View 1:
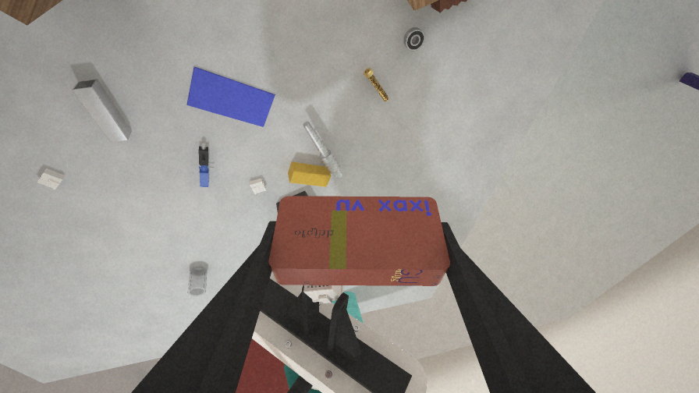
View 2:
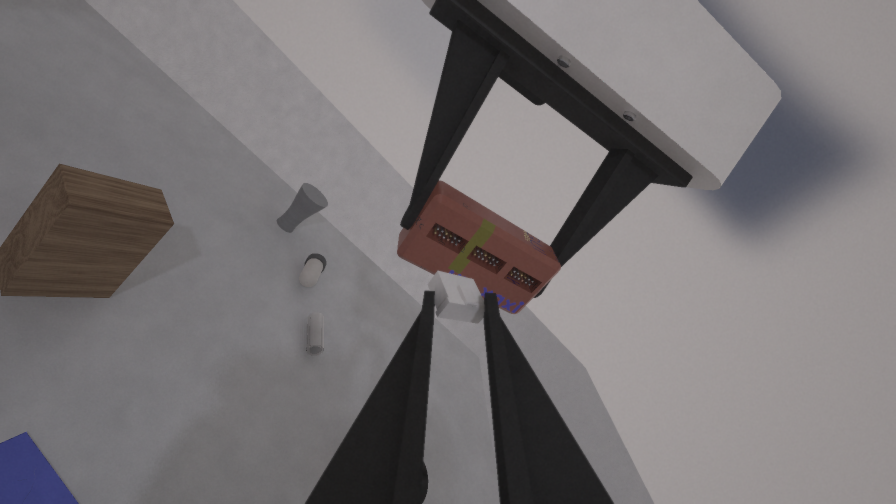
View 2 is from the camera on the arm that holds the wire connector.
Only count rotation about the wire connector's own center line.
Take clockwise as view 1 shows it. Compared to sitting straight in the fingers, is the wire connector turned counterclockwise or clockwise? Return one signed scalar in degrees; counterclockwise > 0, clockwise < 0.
32
